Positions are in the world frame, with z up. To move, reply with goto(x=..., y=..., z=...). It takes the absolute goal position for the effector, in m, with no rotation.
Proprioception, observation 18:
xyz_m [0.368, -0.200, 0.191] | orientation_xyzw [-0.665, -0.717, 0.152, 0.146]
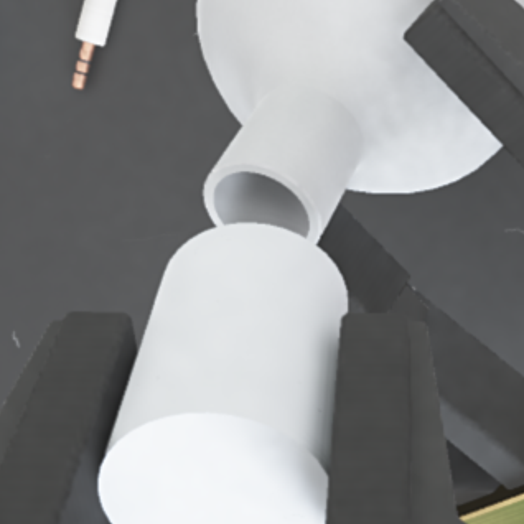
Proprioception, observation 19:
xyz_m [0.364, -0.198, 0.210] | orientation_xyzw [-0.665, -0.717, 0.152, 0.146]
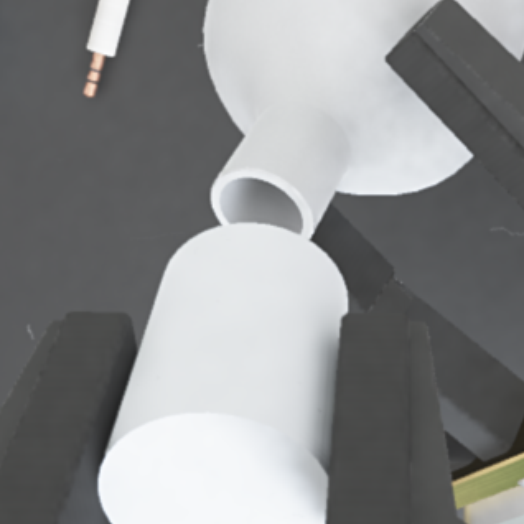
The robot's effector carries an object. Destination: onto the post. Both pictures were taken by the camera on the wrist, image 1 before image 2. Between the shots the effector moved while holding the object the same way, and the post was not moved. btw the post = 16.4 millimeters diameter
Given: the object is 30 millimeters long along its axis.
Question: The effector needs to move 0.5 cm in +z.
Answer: goto(x=0.364, y=-0.198, z=0.215)
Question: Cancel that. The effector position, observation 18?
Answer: [0.368, -0.200, 0.191]
